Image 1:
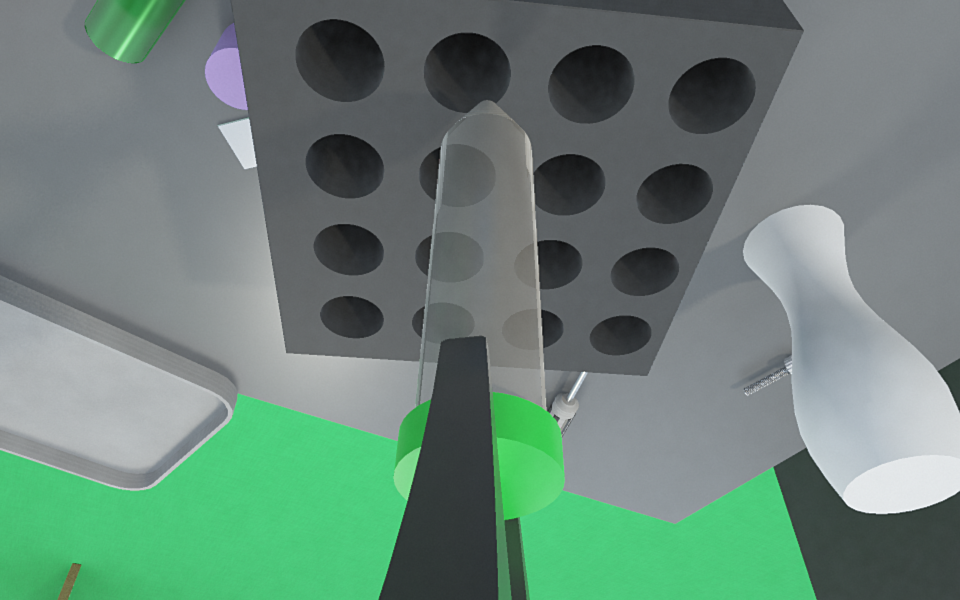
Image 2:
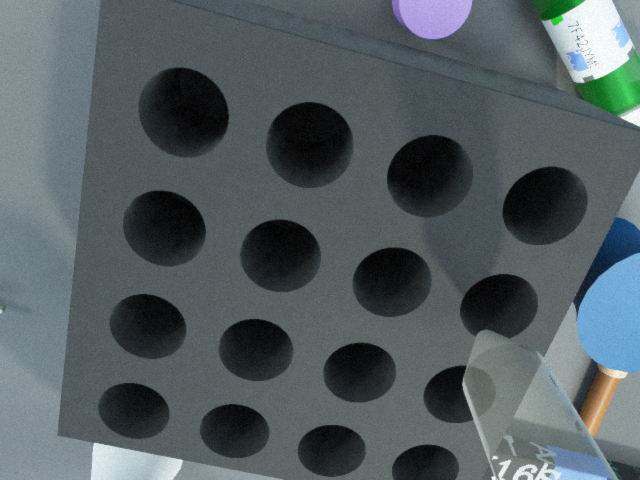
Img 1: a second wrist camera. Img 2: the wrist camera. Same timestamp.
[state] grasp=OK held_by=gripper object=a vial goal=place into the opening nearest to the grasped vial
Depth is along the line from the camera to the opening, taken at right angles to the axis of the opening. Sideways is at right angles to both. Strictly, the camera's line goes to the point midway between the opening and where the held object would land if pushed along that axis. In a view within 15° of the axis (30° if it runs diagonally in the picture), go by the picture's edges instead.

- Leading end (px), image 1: x=487, y=109
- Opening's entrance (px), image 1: x=467, y=74
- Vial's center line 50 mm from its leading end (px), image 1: x=484, y=231
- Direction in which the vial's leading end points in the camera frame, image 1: [0.02, -0.73, 0.69]
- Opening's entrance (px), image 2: x=498, y=308
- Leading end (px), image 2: x=485, y=337
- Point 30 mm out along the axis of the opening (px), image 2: x=531, y=368
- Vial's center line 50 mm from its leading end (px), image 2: x=546, y=464
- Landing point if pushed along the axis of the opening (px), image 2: x=477, y=320
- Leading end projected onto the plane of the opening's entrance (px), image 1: x=486, y=91

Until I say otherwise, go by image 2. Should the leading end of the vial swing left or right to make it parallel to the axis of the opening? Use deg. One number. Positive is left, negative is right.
-0.5

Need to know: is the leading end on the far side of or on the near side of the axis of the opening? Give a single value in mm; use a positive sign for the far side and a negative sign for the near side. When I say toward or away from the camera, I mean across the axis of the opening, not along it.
1.1

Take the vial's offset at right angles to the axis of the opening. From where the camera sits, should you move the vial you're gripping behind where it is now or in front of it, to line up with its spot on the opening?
In front

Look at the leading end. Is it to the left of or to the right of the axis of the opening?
Left

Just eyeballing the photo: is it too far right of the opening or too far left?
It's too far left.

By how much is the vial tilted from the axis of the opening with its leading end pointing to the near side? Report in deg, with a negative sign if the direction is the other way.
-1.0
